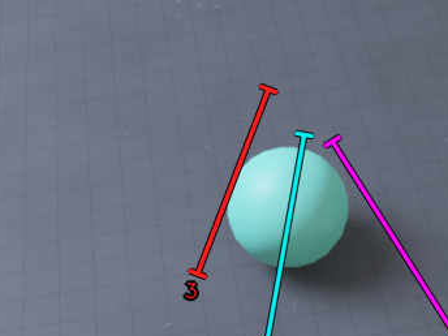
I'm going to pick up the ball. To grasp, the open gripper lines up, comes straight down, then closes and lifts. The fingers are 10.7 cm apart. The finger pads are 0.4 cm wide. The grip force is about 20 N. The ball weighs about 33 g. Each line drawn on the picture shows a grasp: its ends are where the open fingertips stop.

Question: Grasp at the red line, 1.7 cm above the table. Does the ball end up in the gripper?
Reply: No
